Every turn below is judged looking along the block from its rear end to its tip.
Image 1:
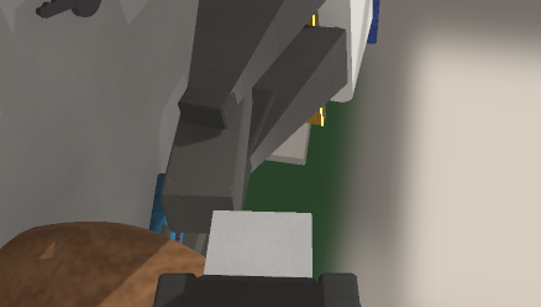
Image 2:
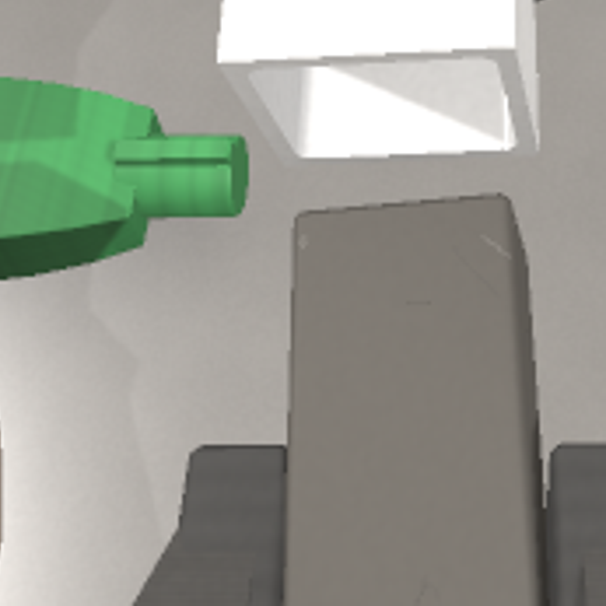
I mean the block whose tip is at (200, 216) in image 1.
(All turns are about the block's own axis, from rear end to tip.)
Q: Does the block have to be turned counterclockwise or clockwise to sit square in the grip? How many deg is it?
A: clockwise, 6.4 deg
